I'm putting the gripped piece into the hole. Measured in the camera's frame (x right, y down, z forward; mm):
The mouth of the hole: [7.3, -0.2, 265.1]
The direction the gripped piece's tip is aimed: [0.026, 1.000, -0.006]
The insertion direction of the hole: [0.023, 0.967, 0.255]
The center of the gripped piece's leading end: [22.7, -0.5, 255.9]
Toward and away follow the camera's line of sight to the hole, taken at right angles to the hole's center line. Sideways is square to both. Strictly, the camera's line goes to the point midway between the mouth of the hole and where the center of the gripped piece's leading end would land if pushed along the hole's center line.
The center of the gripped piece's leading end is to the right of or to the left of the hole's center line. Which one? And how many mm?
16 mm right
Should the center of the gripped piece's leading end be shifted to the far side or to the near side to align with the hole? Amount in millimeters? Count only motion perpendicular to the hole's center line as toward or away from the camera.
8 mm to the far side
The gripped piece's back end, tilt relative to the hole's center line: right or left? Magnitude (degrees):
1° left
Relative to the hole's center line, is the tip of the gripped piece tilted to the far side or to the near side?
Near side
